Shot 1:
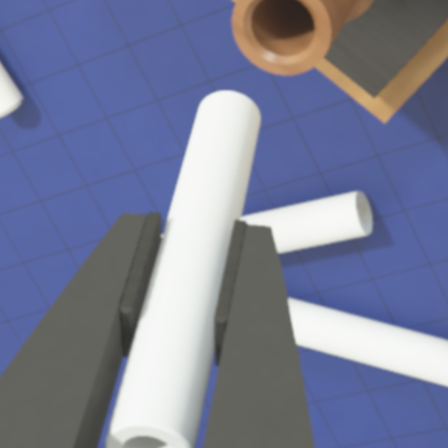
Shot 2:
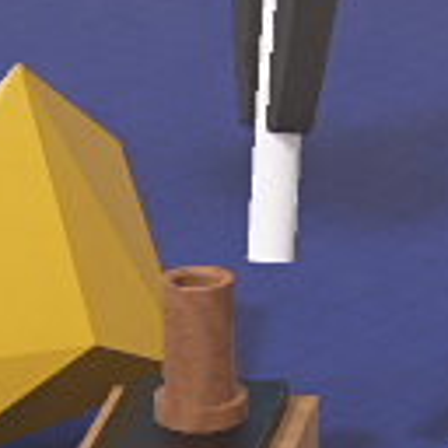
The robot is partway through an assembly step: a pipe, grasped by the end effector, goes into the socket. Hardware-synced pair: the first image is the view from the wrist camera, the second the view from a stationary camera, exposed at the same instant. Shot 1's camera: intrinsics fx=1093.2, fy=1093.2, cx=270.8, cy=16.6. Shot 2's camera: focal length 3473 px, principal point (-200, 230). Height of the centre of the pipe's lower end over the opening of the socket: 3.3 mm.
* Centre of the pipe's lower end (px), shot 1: (229, 116)
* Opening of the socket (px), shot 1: (281, 27)
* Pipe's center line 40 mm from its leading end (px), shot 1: (172, 351)
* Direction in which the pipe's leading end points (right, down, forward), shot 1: [0.11, -0.53, 0.84]
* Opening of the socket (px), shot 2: (196, 278)
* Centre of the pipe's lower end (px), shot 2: (270, 259)
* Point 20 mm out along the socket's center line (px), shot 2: (192, 176)
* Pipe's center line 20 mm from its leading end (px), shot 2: (277, 152)
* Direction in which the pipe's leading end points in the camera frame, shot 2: [-0.05, 0.99, 0.11]
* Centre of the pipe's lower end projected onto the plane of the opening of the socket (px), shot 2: (270, 276)
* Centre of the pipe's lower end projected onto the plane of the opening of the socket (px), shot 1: (237, 106)

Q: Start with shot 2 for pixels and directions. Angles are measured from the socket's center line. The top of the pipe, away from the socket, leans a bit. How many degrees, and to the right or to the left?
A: 5.3° to the right

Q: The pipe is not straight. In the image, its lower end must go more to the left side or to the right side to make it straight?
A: right

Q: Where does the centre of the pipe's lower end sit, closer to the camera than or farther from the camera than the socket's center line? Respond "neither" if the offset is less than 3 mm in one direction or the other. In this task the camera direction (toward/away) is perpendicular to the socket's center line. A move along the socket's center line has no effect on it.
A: neither

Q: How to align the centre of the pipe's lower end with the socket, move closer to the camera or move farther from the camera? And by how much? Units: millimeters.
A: Farther, 0.4 mm

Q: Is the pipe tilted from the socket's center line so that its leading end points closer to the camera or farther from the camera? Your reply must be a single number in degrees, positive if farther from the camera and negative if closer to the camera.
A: -12.8

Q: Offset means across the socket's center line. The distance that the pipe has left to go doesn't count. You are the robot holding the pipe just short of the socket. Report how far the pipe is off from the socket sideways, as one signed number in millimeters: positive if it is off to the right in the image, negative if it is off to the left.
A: +13.7 mm

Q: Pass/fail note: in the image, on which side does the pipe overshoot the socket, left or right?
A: Right
